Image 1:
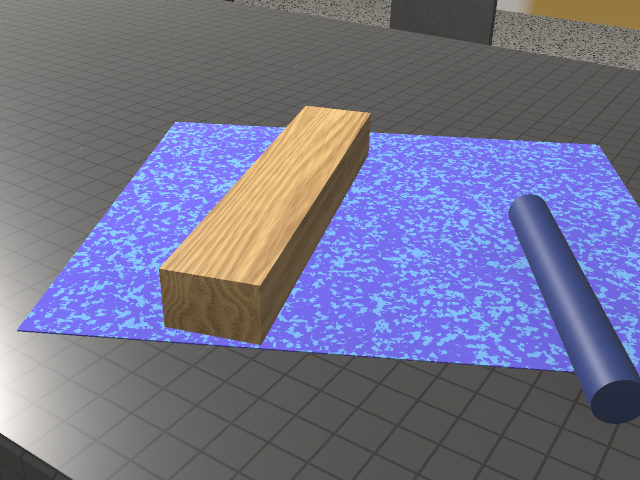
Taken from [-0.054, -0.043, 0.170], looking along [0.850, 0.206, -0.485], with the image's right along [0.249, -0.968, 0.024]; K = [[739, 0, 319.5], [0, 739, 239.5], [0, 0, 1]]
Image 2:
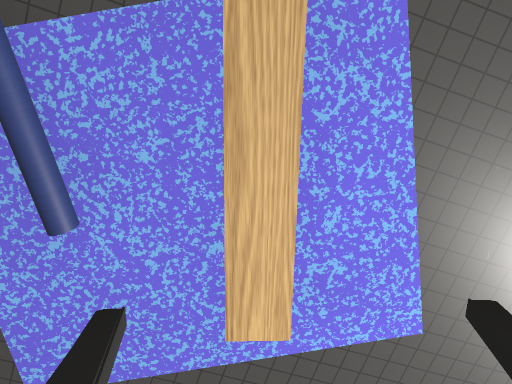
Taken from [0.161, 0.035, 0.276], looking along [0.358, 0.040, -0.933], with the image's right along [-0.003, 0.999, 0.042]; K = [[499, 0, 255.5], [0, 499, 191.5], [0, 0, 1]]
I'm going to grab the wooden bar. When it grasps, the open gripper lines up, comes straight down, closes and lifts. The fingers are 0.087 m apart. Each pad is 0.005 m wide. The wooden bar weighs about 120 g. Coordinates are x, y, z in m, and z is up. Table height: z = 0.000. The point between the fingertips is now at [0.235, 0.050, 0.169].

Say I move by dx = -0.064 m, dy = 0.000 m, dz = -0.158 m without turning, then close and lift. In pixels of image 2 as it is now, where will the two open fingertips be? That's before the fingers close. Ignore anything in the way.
[178, 20] and [350, 20]

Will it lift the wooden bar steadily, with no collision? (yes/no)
yes
